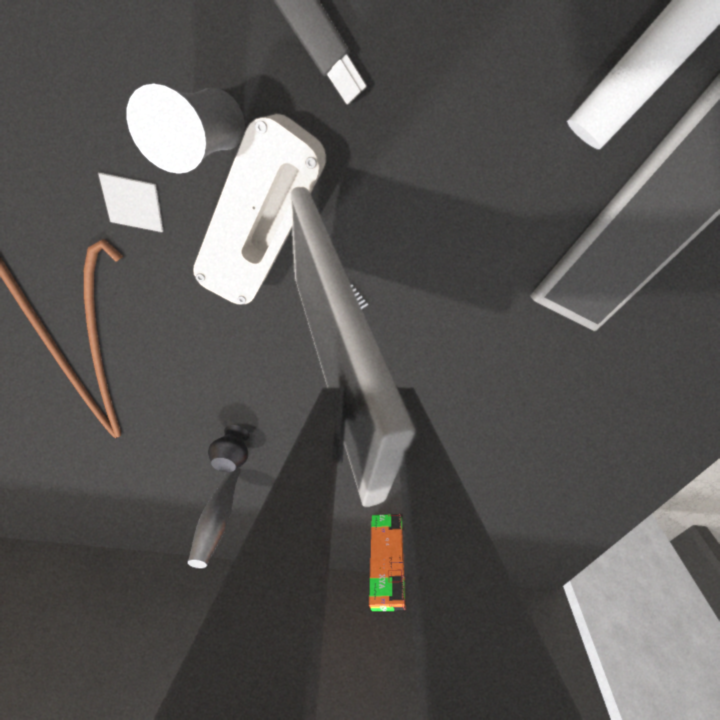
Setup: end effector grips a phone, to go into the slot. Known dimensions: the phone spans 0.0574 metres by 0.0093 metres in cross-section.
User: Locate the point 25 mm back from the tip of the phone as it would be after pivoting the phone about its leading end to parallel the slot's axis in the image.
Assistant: (291, 257)
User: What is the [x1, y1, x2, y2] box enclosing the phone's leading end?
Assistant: [291, 187, 309, 281]
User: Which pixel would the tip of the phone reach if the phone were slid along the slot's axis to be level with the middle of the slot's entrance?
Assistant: (303, 235)
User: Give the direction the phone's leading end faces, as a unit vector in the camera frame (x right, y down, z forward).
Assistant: [-0.31, -0.74, 0.59]
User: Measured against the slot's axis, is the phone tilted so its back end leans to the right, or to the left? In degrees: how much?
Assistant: 20° right
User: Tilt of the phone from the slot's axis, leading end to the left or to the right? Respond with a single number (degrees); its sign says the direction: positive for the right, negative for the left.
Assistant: -20
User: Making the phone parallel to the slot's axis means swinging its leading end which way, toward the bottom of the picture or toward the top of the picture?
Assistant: down
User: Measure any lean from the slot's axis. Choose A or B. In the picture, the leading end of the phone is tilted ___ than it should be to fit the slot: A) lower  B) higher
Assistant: B
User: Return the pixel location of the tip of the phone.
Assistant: (301, 239)
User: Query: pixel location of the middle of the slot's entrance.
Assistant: (269, 217)
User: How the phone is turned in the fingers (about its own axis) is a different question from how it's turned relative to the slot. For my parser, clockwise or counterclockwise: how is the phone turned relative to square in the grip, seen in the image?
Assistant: clockwise
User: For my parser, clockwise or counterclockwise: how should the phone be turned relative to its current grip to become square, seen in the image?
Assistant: counterclockwise
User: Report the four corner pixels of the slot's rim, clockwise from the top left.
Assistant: (283, 157), (306, 173), (258, 267), (238, 255)
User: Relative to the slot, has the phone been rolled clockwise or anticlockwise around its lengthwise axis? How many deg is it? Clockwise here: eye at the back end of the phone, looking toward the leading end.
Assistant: 29° anticlockwise
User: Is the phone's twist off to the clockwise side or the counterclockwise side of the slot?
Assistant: counterclockwise
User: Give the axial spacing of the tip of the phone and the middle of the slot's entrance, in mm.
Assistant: 6.7
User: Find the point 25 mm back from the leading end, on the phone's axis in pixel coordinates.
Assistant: (311, 267)
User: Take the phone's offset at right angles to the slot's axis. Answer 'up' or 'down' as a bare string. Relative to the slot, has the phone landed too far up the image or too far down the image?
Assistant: down
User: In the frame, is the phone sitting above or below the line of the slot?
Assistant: Below
